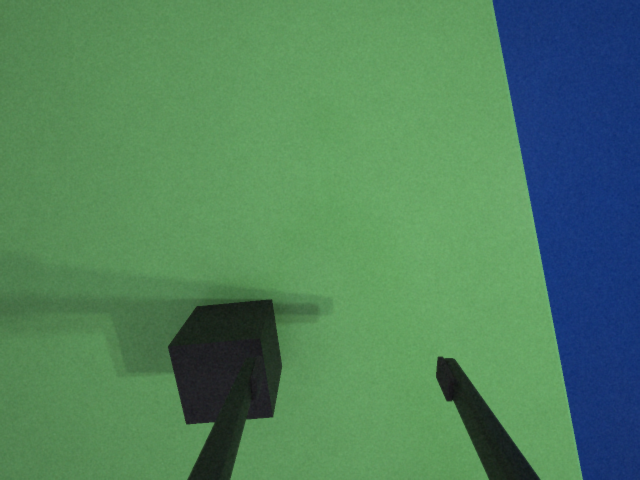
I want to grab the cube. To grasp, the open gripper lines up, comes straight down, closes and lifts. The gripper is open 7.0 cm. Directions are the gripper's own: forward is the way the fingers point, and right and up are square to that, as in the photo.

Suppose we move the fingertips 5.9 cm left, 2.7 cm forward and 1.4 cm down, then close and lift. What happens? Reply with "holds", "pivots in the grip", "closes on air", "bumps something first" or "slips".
holds
